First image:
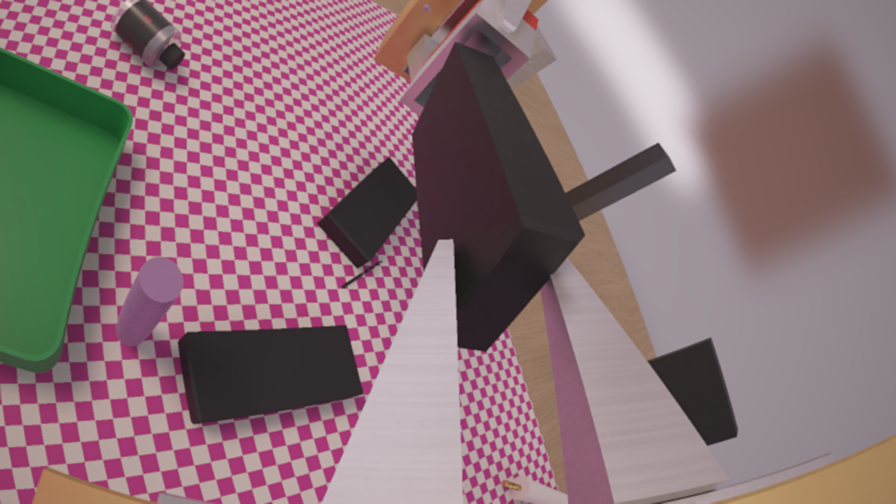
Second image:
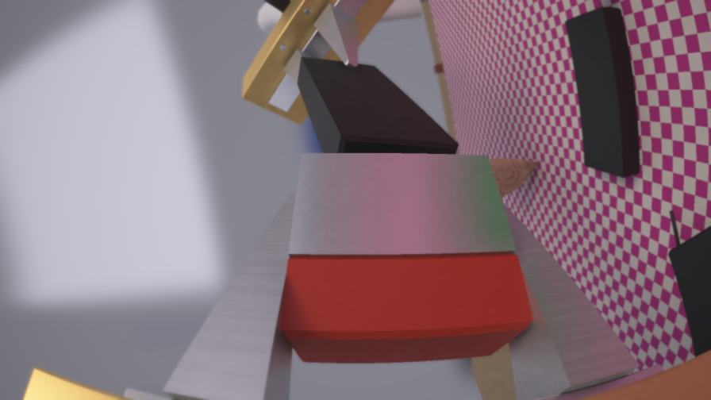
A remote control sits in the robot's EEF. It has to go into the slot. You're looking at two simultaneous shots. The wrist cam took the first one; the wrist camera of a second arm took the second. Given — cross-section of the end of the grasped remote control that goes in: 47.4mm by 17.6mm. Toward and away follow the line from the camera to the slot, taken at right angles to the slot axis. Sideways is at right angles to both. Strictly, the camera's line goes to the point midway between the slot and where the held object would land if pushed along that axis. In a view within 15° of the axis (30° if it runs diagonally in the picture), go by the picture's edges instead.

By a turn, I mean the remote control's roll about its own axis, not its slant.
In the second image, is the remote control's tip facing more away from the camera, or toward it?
Toward
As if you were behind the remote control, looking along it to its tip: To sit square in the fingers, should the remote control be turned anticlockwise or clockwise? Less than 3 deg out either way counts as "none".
Anticlockwise
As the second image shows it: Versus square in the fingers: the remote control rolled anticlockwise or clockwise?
Anticlockwise
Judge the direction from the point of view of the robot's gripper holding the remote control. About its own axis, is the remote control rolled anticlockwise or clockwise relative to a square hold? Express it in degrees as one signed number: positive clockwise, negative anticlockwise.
24.3
